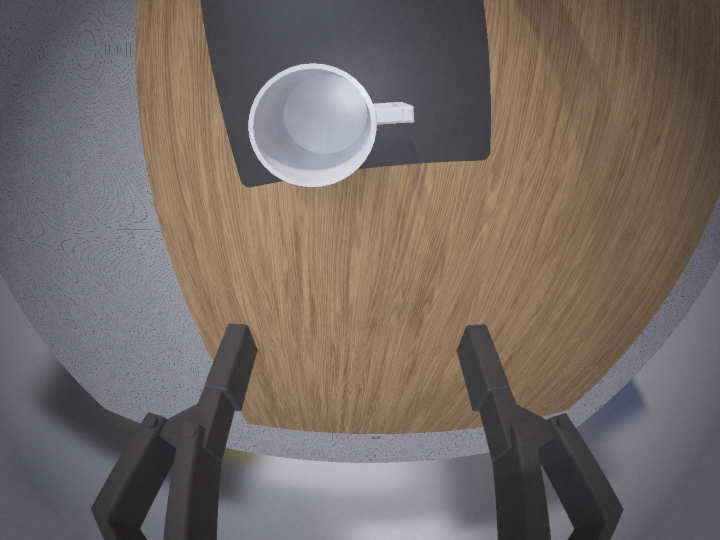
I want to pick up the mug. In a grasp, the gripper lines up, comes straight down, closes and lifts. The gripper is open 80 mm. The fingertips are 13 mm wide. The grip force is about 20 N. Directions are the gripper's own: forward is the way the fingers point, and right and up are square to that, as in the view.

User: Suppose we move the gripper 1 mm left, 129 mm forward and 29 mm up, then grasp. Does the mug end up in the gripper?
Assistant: No

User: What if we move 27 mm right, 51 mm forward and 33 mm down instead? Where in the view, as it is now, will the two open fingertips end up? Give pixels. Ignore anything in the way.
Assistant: (334, 309) and (467, 307)

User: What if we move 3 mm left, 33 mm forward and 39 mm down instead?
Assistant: (279, 336) and (422, 337)

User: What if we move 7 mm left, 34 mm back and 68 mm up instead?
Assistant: (94, 224) and (567, 219)

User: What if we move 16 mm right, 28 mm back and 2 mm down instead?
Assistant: (283, 409) and (518, 397)
